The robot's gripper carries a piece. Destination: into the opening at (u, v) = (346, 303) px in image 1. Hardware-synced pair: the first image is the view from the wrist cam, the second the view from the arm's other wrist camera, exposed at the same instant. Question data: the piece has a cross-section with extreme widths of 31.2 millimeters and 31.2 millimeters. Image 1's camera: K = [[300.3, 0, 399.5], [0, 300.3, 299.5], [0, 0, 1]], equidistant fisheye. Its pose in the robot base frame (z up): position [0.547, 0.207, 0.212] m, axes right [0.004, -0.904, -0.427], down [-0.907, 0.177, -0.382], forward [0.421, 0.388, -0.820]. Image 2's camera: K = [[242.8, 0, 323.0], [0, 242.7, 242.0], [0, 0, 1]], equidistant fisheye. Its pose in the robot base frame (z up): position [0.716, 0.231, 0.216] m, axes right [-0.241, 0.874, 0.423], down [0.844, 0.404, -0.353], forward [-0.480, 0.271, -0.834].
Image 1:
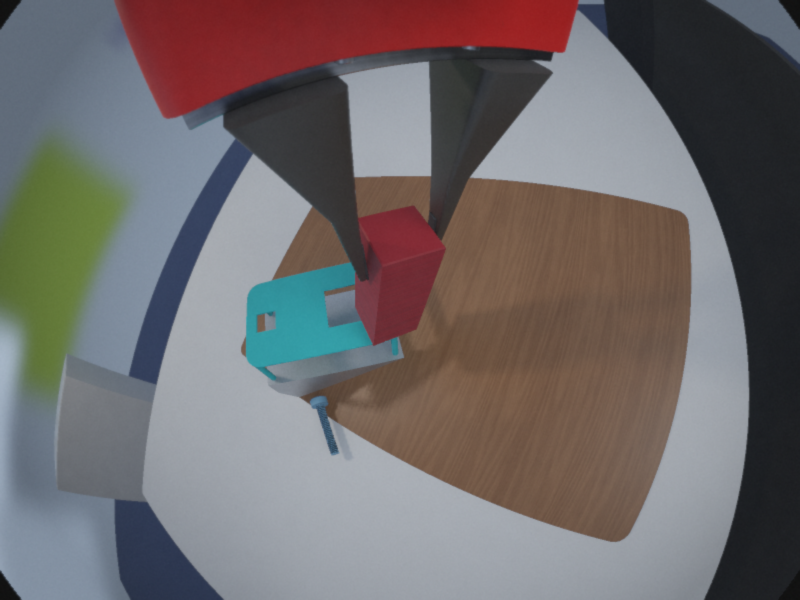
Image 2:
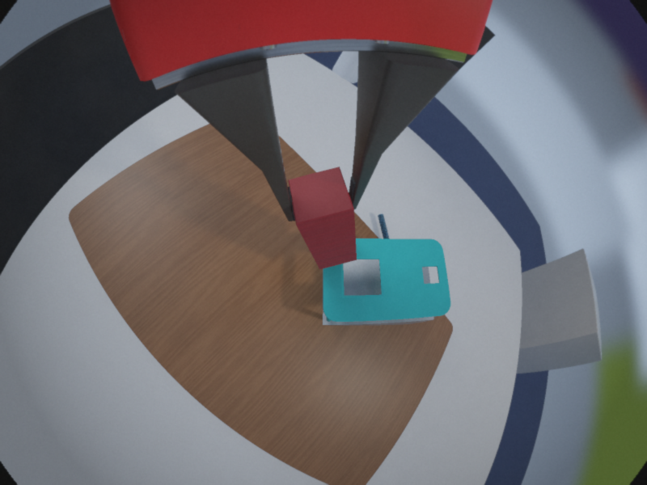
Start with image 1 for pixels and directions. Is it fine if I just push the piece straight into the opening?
No. Swing the piece's back end 8° left, pivoting on its tip. Turn it 12° clockwise, as seen from its back end. Shift the piece 24 mm left and 24 mm farther from the camera. Then push it straight in.
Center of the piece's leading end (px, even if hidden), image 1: (385, 318)
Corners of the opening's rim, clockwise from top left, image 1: (323, 290), (364, 281), (372, 317), (328, 327)
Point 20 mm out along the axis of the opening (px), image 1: (342, 288)
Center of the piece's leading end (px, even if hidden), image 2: (334, 248)
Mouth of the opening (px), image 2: (362, 276)
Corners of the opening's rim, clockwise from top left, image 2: (343, 259), (379, 258), (381, 294), (344, 295)
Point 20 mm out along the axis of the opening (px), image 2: (366, 269)
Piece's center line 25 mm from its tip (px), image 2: (330, 235)
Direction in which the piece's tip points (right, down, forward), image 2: [0.14, 0.39, 0.91]
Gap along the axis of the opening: 8 mm
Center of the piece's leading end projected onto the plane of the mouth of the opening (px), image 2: (333, 251)
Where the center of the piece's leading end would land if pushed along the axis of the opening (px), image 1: (386, 323)
